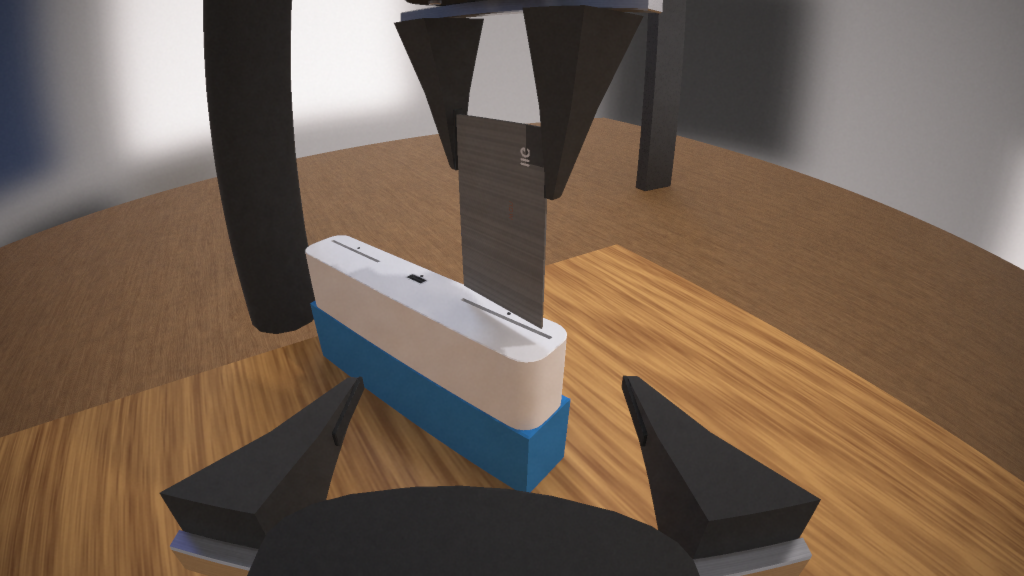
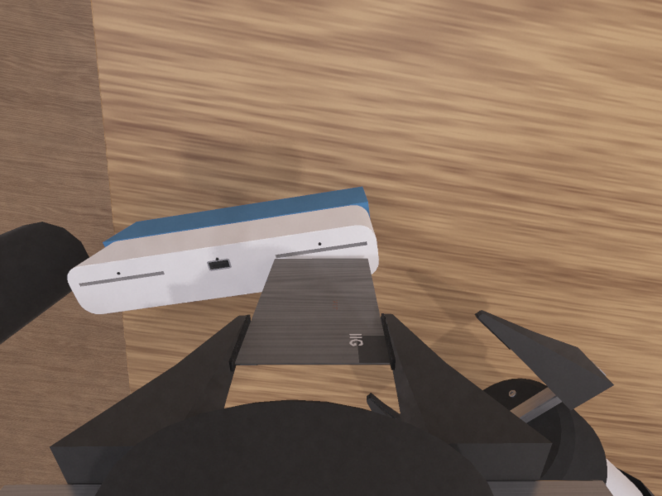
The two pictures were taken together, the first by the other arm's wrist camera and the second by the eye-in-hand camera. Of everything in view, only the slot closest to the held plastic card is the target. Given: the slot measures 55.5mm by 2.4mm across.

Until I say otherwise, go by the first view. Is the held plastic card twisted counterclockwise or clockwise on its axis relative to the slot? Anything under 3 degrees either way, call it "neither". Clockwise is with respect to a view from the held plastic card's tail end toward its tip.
clockwise

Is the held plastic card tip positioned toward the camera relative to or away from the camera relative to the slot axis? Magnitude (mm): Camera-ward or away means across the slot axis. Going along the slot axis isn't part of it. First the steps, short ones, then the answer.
The first view: tip at x=500, y=305, slot at x=503, y=317
The second view: tip at x=321, y=259, slot at x=320, y=249
Let g be the gap along the axis, d the offset away from the first view's camera, and s the offset to the right in the first view
s ≈ -1.6 mm
In the first view it looks 5.5 mm out along the axis: 0.84 g + 0.54 d = 5.5
In the second view it looks 5.2 mm out along the axis: 0.4 g - 0.55 d - 0.73 s = 5.2
Solving: g = 7.7 mm, d = -1.8 mm
Final answer: toward, 1.8 mm

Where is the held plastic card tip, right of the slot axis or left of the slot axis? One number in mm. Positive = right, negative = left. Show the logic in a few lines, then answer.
Tip at x=500, y=305, slot at x=503, y=317
Gap along the axis ≈ 7.7 mm
Pushed straight in, it lands at x=500, y=319
Its miss has a component of 3.2 px left
Scale that way ≈ 2.09 px/mm
Offset = 3.2 / 2.09 = 1.5 mm
Final answer: -1.5
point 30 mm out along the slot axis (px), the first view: x=503, y=261
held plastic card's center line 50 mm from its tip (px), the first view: x=498, y=204
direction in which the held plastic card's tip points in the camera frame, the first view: [0.00, 0.87, 0.48]
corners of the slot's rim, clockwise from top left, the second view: x=275, y=254, x=366, y=241, x=367, y=245, x=276, y=258
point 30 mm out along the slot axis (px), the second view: x=319, y=273
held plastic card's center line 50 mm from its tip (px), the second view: x=317, y=306
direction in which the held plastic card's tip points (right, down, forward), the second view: [0.01, -0.40, 0.92]
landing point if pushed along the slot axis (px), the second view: x=321, y=253
